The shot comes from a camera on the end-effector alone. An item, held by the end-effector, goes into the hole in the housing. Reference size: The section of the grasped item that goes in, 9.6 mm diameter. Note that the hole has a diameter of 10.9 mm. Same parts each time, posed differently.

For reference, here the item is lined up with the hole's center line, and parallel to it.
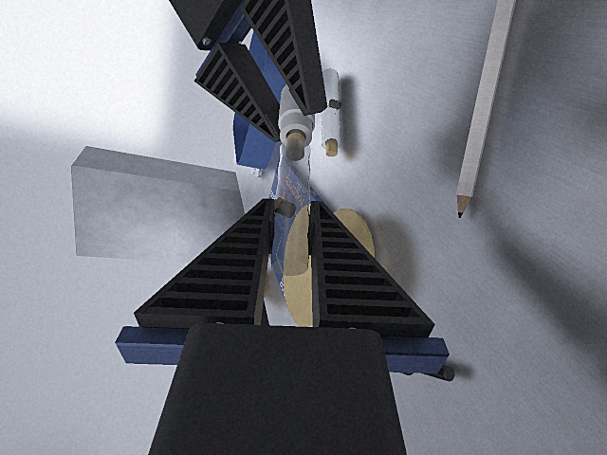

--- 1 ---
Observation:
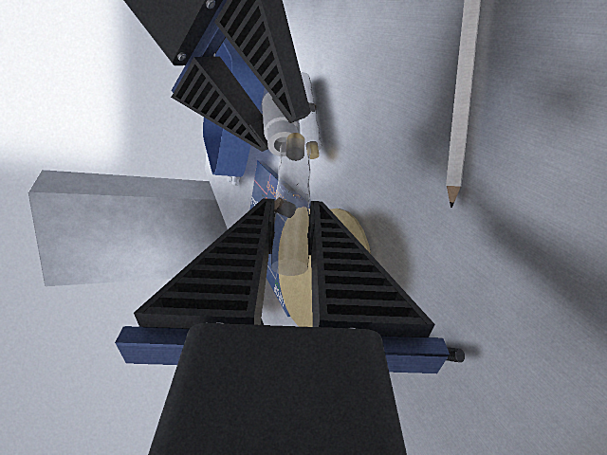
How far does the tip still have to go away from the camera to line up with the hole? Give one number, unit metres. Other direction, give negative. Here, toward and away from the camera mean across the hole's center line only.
0.0032
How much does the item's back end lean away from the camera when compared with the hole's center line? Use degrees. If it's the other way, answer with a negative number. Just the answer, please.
-1
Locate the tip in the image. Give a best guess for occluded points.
[295, 139]
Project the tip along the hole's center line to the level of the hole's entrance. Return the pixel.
[295, 138]

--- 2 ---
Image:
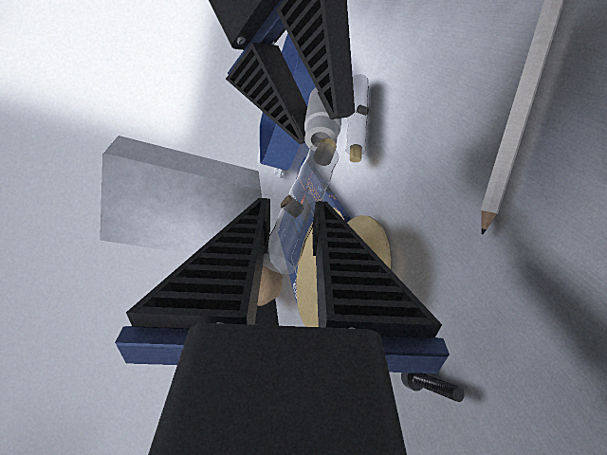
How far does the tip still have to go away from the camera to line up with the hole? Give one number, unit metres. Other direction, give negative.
-0.0005
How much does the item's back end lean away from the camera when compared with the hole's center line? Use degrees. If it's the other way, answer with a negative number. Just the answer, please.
-1
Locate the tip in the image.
[328, 144]
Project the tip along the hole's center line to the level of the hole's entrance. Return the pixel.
[328, 141]

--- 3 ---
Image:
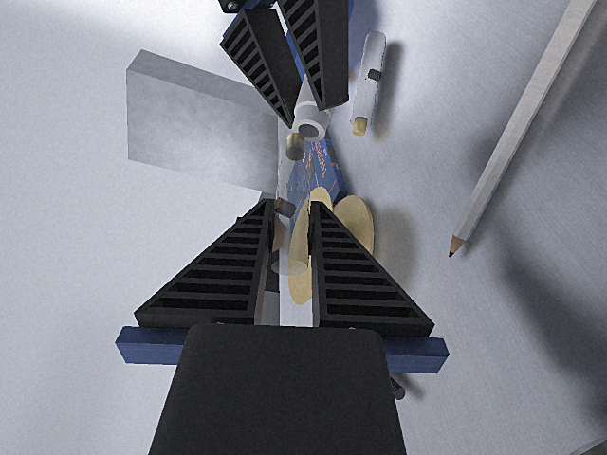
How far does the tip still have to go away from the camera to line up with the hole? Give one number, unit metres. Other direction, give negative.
-0.0077
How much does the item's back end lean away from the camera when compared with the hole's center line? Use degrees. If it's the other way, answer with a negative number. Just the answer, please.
-14
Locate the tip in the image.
[295, 139]
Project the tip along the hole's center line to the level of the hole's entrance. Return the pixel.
[296, 136]

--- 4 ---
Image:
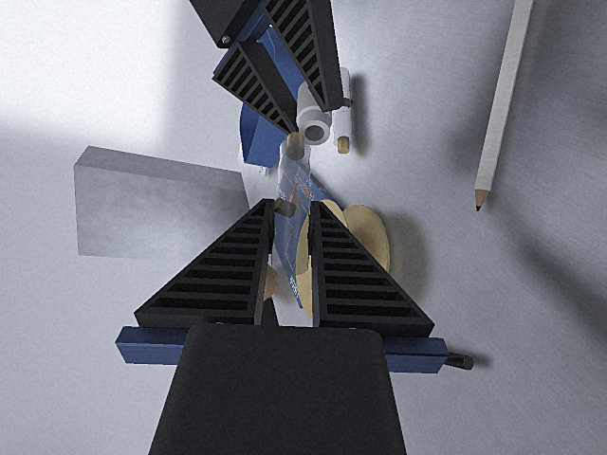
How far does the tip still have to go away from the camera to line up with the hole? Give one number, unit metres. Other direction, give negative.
0.0016
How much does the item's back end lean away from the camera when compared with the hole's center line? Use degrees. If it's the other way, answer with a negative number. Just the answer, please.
0
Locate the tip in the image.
[295, 138]
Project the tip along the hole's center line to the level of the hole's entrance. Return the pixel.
[296, 130]

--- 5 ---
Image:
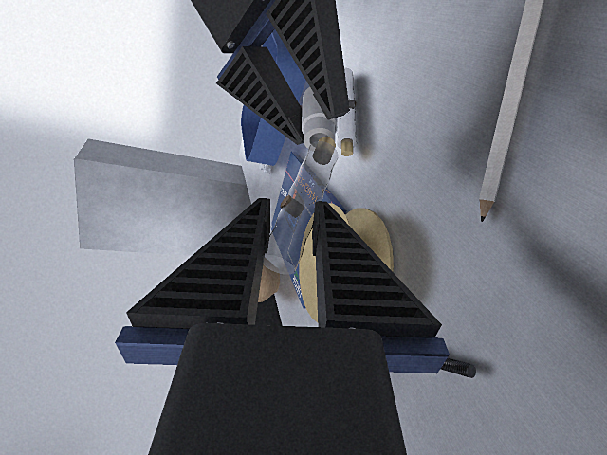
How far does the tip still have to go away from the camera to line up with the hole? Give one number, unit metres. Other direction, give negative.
0.0028
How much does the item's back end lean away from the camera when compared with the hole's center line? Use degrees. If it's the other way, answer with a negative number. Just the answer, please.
-3
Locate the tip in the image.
[327, 143]
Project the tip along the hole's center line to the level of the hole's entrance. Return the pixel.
[327, 136]

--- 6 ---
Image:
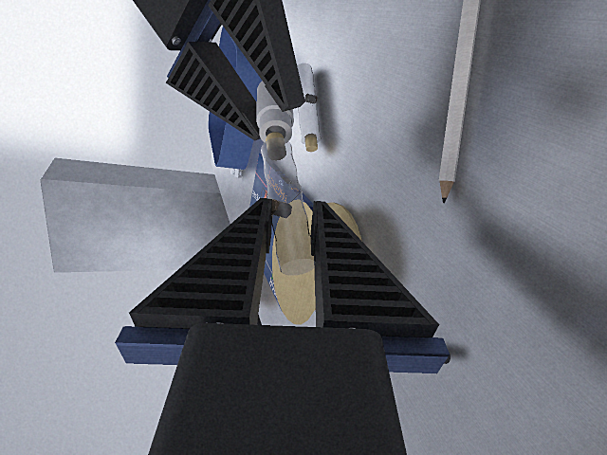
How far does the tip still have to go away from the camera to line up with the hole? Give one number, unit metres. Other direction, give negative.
-0.0013
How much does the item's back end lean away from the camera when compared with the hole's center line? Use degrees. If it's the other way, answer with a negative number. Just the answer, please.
0
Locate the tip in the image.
[274, 138]
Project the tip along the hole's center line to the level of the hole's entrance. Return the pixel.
[274, 135]

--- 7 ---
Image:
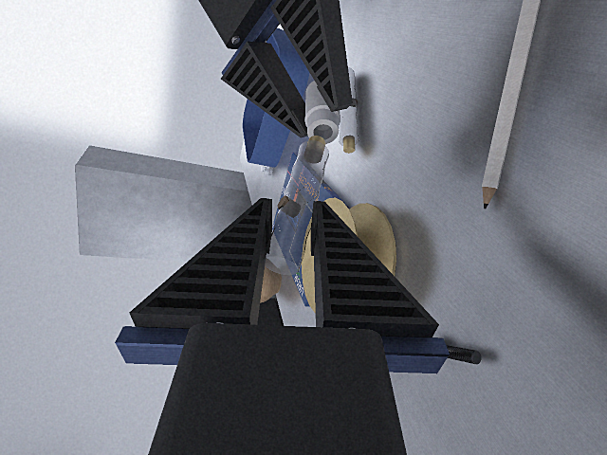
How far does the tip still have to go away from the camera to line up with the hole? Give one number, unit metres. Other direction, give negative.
0.0021
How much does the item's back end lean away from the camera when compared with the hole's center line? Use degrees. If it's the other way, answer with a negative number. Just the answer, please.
-2
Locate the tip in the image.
[316, 142]
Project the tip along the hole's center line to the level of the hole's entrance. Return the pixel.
[316, 129]
